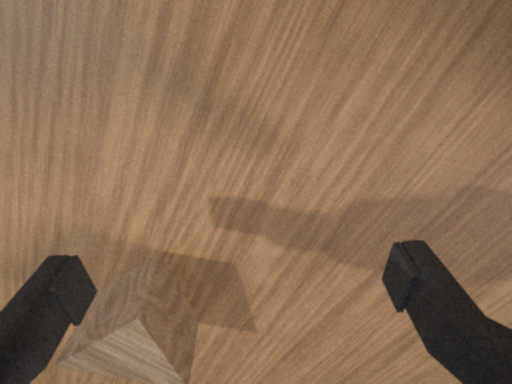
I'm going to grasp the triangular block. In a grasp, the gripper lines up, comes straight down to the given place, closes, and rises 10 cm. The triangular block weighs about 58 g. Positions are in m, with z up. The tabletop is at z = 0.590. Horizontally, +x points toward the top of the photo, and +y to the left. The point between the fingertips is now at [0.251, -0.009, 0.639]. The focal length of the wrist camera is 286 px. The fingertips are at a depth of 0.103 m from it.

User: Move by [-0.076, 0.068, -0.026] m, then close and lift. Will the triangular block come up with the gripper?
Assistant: Yes

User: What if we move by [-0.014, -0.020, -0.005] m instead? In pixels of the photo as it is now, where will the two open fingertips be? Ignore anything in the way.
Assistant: [154, 286] and [421, 275]

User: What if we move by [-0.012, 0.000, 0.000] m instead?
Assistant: [99, 294] and [378, 282]
